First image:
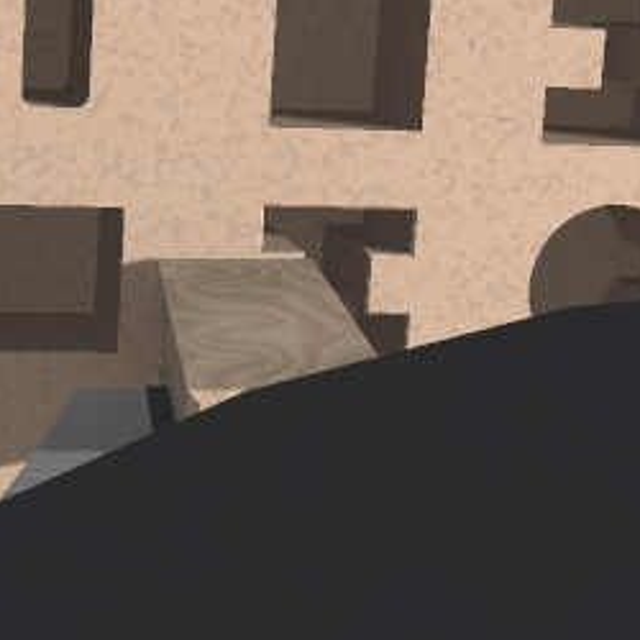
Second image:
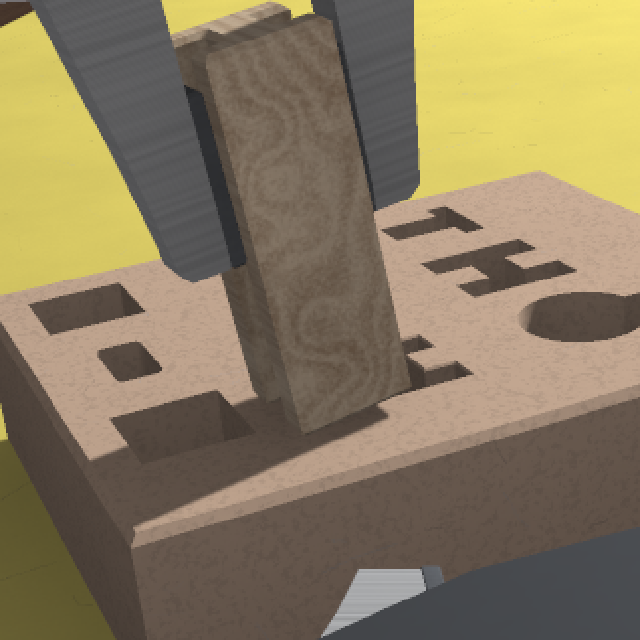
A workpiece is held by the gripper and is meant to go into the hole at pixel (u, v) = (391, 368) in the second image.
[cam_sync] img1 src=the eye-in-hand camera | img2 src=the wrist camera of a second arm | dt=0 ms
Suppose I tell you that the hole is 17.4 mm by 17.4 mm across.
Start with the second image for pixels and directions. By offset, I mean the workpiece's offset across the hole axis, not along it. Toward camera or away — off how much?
9.5 mm toward the camera.

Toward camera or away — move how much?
9.5 mm away from the camera.

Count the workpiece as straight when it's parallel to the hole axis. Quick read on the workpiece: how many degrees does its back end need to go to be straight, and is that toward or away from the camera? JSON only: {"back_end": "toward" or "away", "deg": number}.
{"back_end": "away", "deg": 3}

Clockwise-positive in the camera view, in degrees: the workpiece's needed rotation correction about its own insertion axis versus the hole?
3°

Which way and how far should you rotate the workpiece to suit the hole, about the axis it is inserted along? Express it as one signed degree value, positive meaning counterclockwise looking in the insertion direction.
-3°

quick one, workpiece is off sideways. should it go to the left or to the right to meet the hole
to the right

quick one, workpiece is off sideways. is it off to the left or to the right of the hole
to the left

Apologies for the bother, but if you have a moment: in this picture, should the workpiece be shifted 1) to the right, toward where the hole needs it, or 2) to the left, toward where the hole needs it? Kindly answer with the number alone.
1

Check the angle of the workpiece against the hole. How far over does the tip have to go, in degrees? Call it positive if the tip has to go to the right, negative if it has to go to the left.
-7°

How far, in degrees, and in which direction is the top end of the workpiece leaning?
7° to the left
